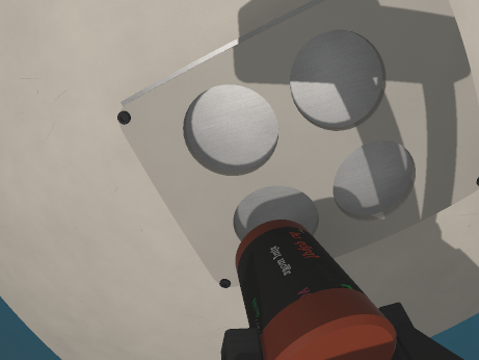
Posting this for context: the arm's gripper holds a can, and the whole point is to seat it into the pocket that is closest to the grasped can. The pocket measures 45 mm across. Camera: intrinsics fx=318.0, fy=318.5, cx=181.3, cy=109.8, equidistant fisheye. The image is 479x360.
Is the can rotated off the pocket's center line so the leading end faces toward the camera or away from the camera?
Away
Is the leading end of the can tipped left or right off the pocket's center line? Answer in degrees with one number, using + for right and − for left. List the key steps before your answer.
Leading end at (275, 255)
50 mm back along its center line: (304, 312)
If it were straight, that would be at (269, 338)
The difference has a component of 32.1 px right
At about 2.71 px/mm, that's 32.1 / 2.71 = 11.8 mm
Its rear end leans asin(11.8 / 50) = 14° that way, so its leading end points left
Answer: -14
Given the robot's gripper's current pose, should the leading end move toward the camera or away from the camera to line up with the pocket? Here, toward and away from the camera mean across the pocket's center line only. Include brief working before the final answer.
Leading end at (275, 255), pocket at (275, 223)
Gap along the axis ≈ 14.8 mm
Pushed straight in, it lands at (275, 237)
Its miss has a component of 14.4 px away from the camera
Scale that way ≈ 1.5 px/mm
Offset = 14.4 / 1.5 = 9.6 mm
Answer: Toward
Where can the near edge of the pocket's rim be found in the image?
(276, 185)
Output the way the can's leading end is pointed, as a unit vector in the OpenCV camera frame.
[0.05, 0.00, 1.00]
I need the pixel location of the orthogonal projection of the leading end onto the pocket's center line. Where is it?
(275, 240)
